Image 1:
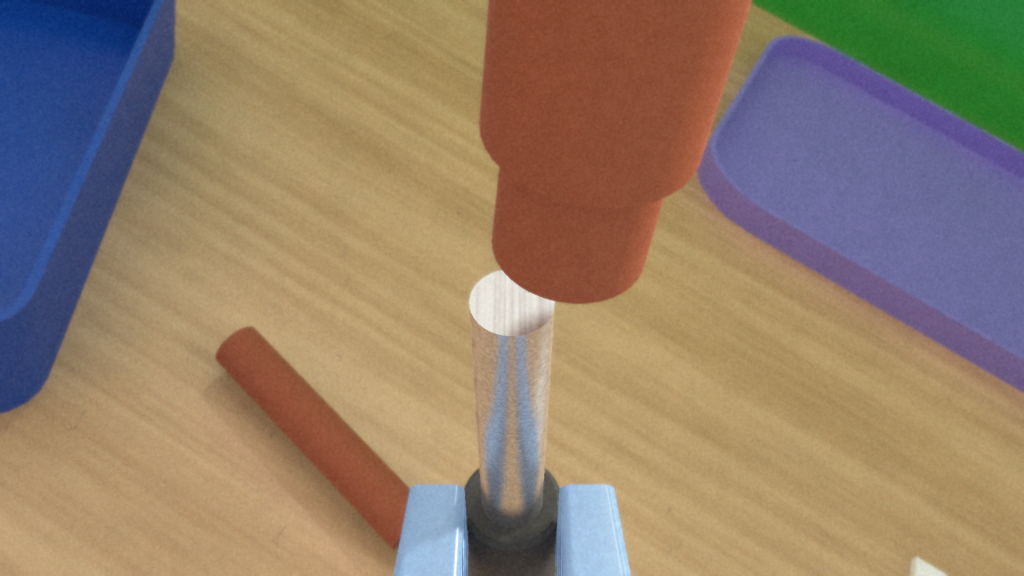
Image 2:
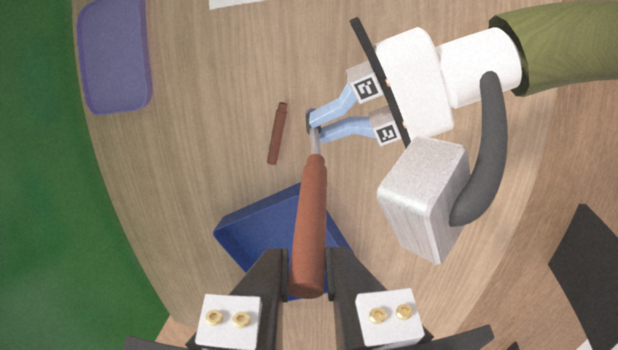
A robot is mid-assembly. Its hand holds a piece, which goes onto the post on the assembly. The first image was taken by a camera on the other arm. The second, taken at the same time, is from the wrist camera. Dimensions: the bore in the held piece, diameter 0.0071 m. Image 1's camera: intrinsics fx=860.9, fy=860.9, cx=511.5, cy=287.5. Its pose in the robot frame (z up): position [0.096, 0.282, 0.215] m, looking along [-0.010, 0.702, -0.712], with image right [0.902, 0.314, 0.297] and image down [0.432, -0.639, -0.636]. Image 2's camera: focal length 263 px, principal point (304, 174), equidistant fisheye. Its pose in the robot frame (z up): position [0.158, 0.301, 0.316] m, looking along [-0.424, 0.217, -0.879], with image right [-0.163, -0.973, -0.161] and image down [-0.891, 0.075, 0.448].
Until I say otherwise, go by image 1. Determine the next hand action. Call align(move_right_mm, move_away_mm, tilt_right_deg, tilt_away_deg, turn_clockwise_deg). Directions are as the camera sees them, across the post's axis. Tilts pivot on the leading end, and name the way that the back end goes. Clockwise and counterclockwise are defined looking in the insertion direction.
align(-4.0, 0.8, -5, -4, 0)
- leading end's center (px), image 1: (568, 249)
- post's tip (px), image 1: (512, 301)
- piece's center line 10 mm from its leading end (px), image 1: (590, 133)
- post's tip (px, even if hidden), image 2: (316, 158)
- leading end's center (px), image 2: (315, 160)
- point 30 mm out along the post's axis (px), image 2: (320, 193)
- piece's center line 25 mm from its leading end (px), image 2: (313, 188)
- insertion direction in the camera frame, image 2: [-0.02, -0.65, 0.76]
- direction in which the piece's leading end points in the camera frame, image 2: [0.08, -0.62, 0.78]
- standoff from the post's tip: 7 mm
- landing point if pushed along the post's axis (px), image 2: (315, 153)
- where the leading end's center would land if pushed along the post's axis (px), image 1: (563, 311)
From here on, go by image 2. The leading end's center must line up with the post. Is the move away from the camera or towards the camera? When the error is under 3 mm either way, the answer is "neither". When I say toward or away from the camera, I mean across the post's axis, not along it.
away
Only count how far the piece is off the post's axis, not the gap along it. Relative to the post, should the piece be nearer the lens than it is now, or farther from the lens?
Farther
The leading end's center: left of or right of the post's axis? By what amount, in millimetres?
1 mm left
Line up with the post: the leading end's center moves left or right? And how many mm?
1 mm right
